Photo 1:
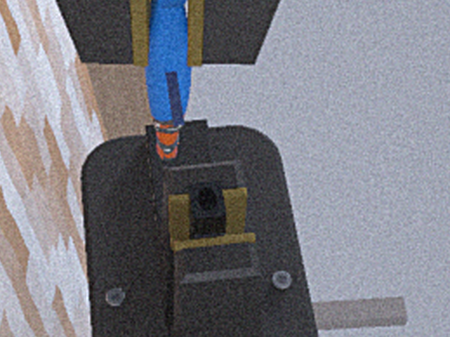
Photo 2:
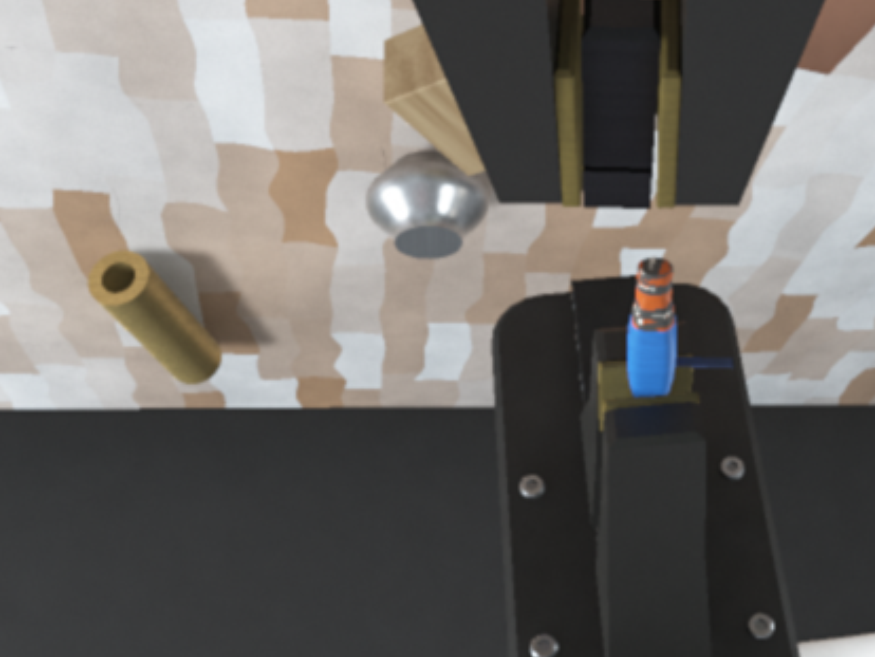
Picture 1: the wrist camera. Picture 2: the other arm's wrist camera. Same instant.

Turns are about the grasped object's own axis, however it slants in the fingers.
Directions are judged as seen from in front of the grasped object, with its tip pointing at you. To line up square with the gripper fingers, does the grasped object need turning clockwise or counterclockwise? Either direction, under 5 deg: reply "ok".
counterclockwise
